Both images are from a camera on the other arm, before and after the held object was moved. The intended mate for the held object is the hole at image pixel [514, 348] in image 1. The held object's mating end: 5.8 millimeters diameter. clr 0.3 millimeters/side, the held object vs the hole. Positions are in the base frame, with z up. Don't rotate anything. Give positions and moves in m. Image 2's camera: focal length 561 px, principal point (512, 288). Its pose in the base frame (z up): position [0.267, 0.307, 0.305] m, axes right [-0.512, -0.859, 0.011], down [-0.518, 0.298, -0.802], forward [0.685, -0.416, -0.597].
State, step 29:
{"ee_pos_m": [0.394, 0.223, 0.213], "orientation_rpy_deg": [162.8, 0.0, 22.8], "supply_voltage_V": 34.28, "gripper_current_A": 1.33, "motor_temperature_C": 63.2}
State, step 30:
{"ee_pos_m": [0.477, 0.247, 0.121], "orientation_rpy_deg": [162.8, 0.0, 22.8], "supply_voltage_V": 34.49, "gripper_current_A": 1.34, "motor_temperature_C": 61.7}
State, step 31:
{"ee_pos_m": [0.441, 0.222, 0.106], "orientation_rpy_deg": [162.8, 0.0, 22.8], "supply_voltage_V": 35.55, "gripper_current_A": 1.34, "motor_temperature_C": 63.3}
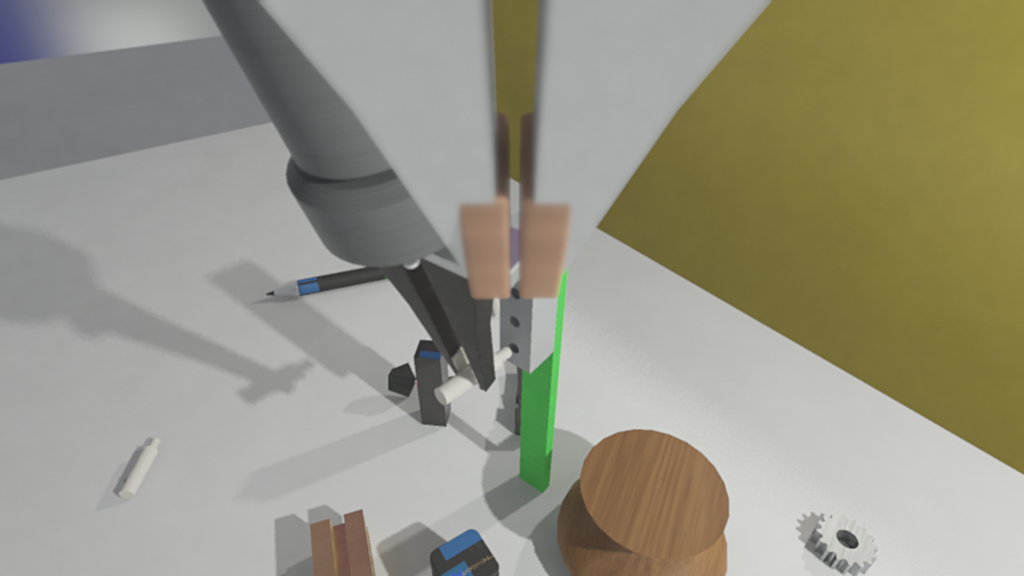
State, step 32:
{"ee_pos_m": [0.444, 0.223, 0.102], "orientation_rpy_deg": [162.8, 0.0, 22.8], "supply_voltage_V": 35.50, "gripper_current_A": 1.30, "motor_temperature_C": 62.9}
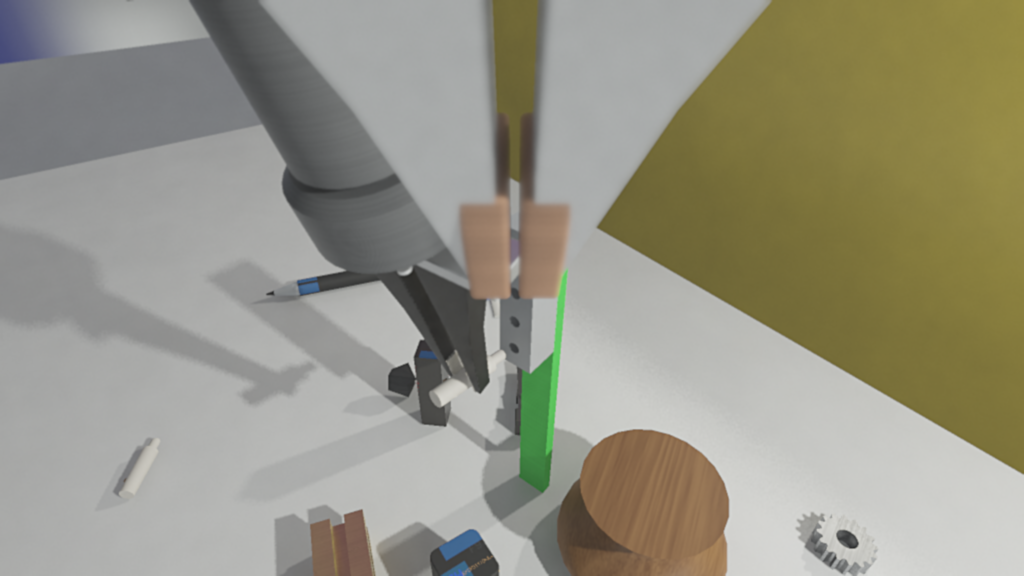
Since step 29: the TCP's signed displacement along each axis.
[0.050, 0.000, -0.111]

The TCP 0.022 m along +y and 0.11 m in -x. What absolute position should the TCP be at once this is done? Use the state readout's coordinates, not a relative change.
[0.334, 0.245, 0.102]
